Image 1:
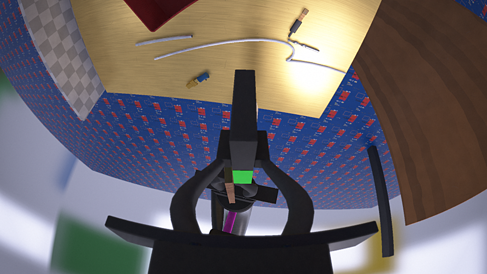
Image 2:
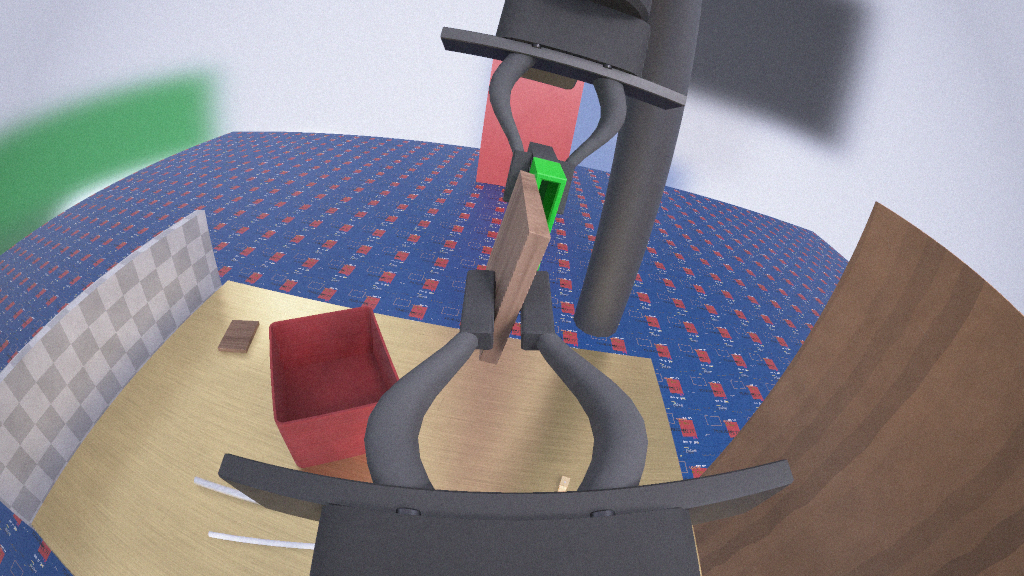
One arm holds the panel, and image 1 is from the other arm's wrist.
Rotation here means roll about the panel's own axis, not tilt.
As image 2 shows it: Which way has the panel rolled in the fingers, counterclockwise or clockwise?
clockwise

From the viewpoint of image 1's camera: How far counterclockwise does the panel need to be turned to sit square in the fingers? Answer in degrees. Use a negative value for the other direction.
-18

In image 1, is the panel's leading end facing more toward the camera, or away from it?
toward
